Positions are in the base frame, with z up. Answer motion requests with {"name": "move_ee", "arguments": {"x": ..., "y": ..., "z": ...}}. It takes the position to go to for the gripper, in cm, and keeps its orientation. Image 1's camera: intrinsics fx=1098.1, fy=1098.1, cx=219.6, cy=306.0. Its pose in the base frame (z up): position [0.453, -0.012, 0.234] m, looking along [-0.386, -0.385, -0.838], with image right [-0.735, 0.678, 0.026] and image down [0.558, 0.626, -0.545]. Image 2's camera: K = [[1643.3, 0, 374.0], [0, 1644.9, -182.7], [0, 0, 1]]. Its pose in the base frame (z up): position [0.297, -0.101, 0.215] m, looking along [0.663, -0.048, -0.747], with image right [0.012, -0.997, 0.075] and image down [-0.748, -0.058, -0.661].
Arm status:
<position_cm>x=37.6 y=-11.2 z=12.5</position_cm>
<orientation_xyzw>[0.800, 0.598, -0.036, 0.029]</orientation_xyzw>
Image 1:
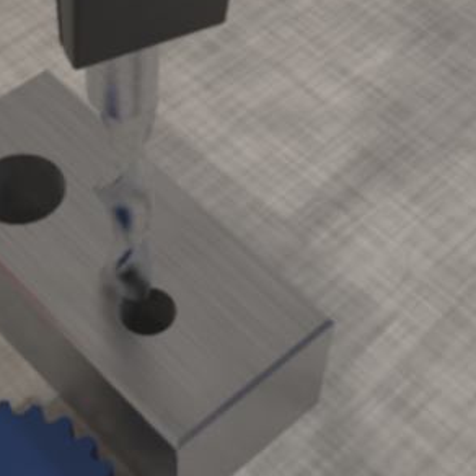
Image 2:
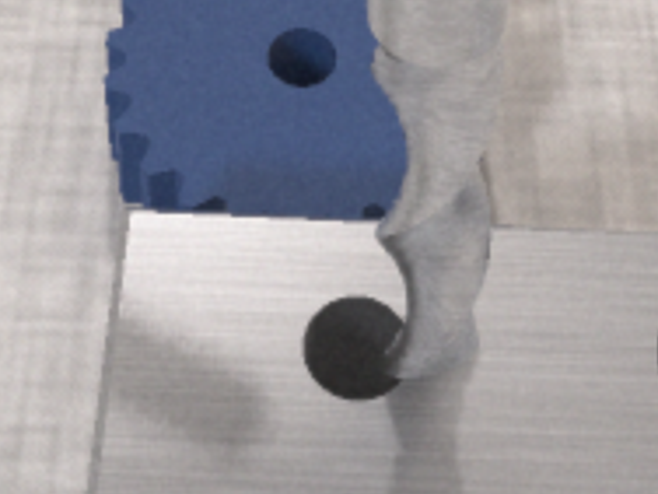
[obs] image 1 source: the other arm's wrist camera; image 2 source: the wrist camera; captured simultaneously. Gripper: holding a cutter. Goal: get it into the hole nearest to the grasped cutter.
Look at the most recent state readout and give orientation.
[0.800, 0.598, -0.036, 0.029]

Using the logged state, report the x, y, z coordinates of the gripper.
x=37.6 y=-11.2 z=12.5
